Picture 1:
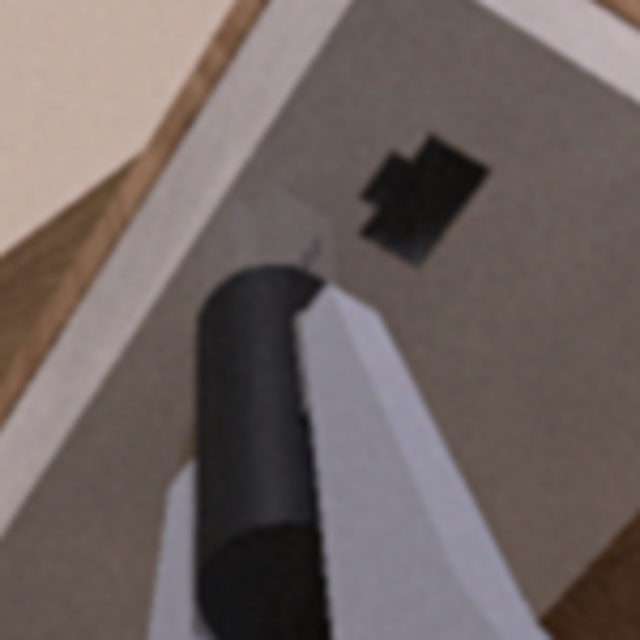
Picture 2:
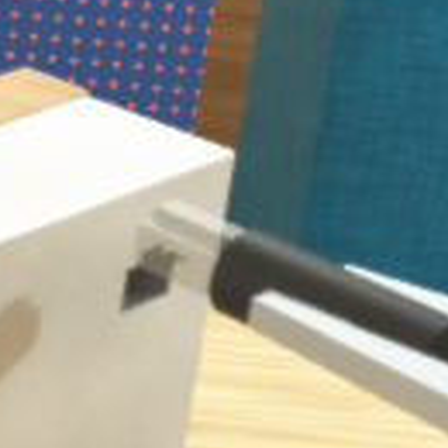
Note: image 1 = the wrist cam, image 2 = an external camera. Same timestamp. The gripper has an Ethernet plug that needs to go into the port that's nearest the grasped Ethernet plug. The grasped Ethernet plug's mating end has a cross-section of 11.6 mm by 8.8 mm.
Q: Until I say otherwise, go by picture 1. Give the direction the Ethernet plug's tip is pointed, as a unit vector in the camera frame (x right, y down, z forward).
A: [0.01, -0.63, 0.78]
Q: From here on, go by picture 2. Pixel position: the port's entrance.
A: [147, 281]
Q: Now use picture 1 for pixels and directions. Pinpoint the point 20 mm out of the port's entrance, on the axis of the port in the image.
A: [447, 298]
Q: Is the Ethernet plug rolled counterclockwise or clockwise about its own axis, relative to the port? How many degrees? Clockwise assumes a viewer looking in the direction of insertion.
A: clockwise, 2 degrees
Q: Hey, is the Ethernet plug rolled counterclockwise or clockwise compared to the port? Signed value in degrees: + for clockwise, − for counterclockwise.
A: 2
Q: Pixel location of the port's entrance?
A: [424, 202]
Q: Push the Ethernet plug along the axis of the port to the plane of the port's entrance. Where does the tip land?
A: [265, 215]
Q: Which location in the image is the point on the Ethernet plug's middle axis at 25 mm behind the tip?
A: [275, 389]
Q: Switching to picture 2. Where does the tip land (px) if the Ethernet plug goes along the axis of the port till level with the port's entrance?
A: [123, 221]
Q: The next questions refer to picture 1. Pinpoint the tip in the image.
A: [267, 246]
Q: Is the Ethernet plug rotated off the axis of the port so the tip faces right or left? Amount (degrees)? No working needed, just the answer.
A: right, 1 degree
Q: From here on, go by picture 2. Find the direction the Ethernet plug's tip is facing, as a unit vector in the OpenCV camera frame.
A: [-0.66, -0.40, 0.64]
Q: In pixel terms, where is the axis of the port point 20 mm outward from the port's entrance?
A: [252, 324]
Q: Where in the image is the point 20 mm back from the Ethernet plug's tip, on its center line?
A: [262, 282]
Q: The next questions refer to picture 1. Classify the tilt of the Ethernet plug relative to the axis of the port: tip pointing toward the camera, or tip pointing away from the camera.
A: toward
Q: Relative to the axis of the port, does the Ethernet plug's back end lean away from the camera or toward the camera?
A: away
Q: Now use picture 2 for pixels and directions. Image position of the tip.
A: [158, 235]
